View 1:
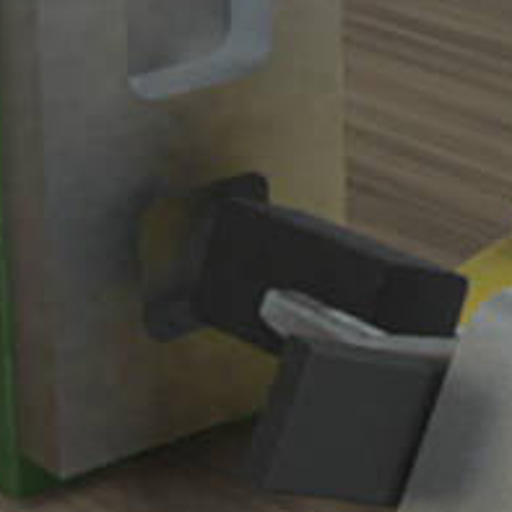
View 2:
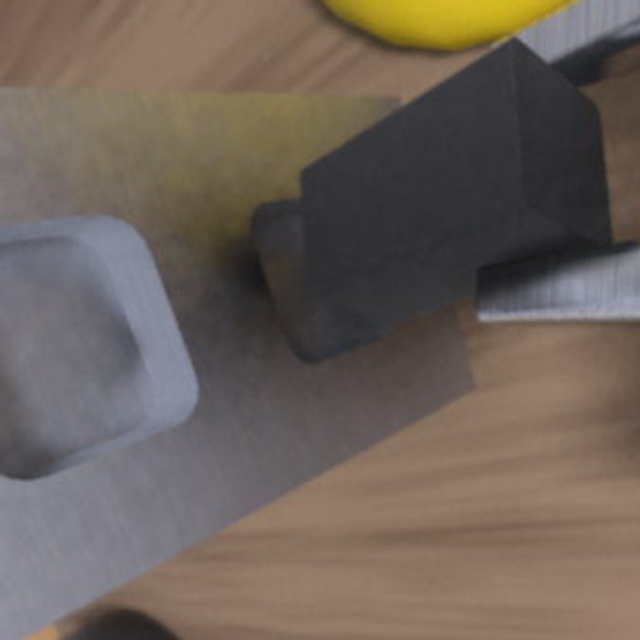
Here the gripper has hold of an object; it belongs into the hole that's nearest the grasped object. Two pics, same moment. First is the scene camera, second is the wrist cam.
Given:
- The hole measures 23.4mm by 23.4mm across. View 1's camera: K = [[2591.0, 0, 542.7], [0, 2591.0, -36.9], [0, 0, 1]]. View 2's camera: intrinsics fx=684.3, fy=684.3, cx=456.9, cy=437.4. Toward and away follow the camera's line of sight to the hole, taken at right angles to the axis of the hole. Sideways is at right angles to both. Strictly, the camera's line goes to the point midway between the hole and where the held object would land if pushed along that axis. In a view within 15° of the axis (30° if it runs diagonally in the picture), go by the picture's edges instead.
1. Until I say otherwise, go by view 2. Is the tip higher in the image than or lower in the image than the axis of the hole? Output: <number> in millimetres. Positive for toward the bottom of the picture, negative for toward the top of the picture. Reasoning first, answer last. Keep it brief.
Tip at (355, 248), hole at (330, 275)
Gap along the axis ≈ 7.2 mm
Pushed straight in, it lands at (322, 258)
Its miss has a component of 18.0 px toward the top of the picture
Scale that way ≈ 6.92 px/mm
Offset = 18.0 / 6.92 = 2.6 mm
Answer: -2.6
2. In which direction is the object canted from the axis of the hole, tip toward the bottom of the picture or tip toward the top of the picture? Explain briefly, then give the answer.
Tip at (355, 248)
30 mm back along its center line: (527, 168)
If it were straight, that would be at (533, 191)
The difference has a component of 23.6 px toward the top of the picture
At about 9.09 px/mm, that's 23.6 / 9.09 = 2.6 mm
Its rear end leans asin(2.6 / 30) = 5° that way, so its tip points toward the bottom of the picture
Answer: down
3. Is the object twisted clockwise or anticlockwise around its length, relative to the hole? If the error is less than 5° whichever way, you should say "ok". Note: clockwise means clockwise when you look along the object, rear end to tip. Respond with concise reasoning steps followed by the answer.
Across its tip, its midline runs from (352, 186) to (358, 312)
Matched to the hole, that would run from (331, 182) to (378, 311)
So it's rolled about 24° clockwise
Answer: clockwise
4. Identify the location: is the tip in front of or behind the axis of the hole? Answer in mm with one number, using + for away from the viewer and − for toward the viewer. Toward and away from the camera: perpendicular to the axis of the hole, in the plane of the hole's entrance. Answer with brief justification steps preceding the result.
View 2: tip at (355, 248), hole at (330, 275)
View 1: tip at (248, 263), hole at (207, 256)
Let g be the gap along the axis, d the offset away from view 2's camera, and s the offset downward in view 2
s ≈ -2.6 mm
In view 2 it looks 4.7 mm out along the axis: 0.69 g + 0.72 d + 0.01 s = 4.7
In view 1 it looks -1.9 mm across the axis (down is positive): 0.76 d + 0.65 s = -1.9
Solving: g = 7.1 mm, d = -0.3 mm
Answer: -0.3
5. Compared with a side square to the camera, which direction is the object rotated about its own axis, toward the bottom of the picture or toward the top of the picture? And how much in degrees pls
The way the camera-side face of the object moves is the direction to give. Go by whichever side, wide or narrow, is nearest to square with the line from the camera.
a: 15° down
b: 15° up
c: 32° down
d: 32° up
d
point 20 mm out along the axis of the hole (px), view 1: (285, 297)
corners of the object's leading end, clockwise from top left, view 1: (221, 194), (310, 211), (275, 329), (184, 317)
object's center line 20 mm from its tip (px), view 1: (338, 302)
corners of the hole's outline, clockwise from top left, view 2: (242, 204), (359, 189), (400, 332), (297, 371)
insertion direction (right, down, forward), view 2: [-0.78, 0.05, 0.62]
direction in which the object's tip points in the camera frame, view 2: [-0.76, 0.13, 0.64]
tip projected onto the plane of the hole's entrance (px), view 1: (221, 249)
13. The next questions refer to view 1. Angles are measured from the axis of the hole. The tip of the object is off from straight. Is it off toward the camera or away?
toward
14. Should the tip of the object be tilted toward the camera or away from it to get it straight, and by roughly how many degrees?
Away from the camera, 4°
